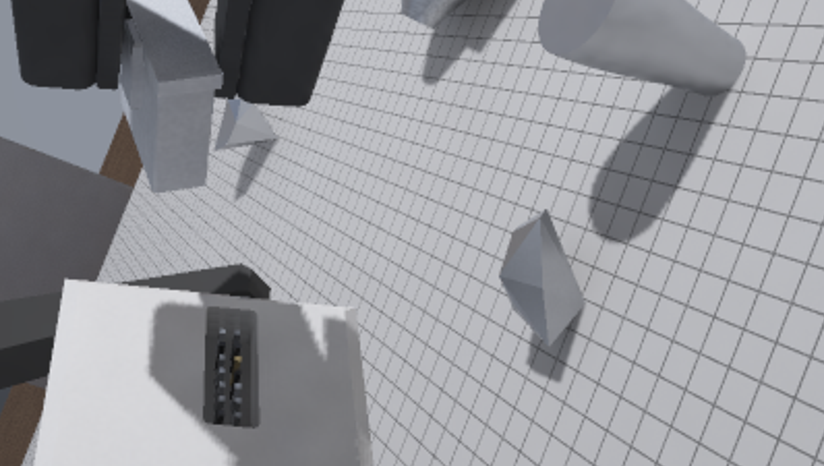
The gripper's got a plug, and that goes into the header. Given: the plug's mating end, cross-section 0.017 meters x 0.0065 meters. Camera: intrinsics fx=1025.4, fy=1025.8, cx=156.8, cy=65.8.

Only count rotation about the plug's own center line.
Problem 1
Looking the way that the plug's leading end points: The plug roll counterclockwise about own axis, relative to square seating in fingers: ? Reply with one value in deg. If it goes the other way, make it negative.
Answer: +17
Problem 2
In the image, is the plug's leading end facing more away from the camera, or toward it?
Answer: away
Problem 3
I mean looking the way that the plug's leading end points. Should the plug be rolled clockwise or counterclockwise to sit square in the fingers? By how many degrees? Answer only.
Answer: 17° clockwise
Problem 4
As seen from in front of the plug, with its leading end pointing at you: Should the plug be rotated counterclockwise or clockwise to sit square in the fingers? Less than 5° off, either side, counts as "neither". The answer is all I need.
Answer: counterclockwise
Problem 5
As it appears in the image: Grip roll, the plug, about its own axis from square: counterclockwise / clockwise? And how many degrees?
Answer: 17° counterclockwise
